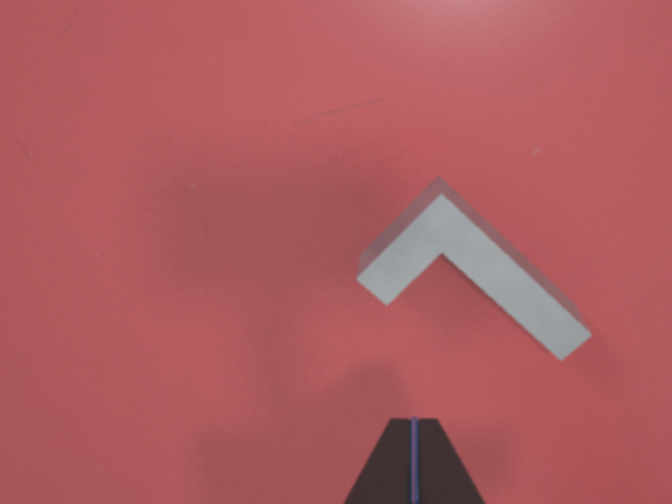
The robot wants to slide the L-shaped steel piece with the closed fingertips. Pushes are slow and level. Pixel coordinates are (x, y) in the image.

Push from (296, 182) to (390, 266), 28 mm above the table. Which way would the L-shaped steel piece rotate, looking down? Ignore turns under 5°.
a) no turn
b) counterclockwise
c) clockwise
b
